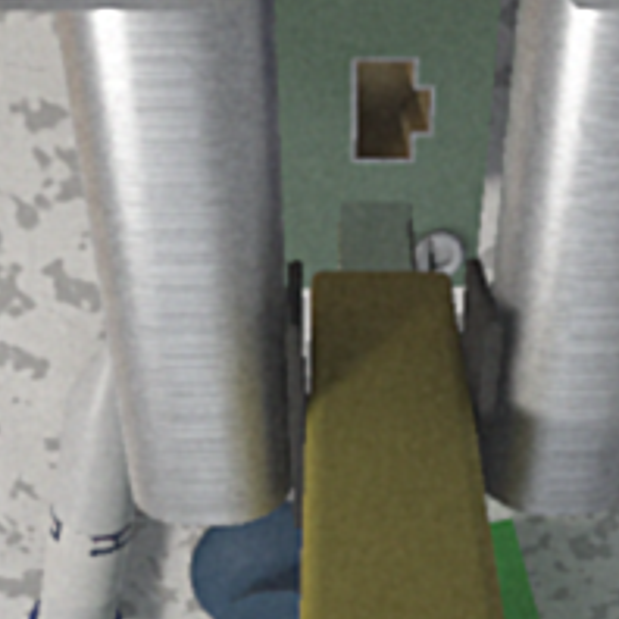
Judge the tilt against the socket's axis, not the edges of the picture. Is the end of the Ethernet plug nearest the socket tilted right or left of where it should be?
right
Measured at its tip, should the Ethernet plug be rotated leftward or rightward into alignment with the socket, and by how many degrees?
Leftward, 3°
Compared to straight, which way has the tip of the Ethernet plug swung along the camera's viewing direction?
Toward the camera
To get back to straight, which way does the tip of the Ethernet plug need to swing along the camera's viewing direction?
Away from the camera
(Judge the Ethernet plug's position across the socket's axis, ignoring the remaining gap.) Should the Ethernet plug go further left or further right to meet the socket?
right
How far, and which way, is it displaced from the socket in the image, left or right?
4 mm left
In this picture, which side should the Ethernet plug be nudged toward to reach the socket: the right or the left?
It should be nudged toward the right.
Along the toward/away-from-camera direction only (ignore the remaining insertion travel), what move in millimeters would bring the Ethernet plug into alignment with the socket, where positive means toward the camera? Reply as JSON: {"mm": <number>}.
{"mm": 4}
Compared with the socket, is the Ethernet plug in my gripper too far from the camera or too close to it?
It's too far from the camera.
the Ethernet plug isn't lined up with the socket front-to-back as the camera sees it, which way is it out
back, away from the camera
